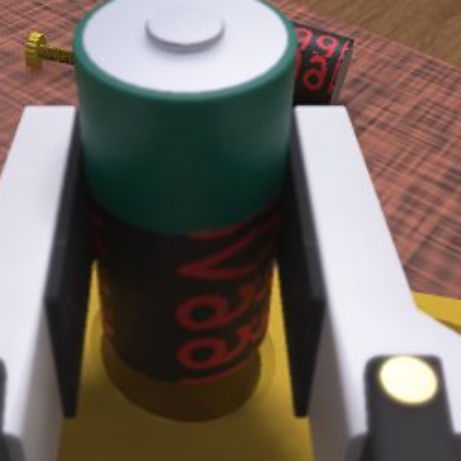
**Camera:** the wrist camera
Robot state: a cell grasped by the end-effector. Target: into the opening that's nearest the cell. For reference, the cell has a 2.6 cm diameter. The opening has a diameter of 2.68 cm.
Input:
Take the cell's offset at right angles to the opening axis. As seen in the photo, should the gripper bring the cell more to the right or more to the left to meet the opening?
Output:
It should bring it more to the right.

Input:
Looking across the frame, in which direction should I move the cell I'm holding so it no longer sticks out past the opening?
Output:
To the right.

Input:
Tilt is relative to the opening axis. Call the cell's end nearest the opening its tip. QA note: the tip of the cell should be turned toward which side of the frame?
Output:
Left

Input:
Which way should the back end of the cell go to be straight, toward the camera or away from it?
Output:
Away from the camera, by 4°.

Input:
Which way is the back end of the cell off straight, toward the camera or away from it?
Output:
Toward the camera, by 4°.

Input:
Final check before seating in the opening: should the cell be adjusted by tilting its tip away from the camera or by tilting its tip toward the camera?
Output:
It should be adjusted by tilting its tip 4° toward the camera.

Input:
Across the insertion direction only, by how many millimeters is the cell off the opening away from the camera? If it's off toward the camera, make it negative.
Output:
-1.1 mm
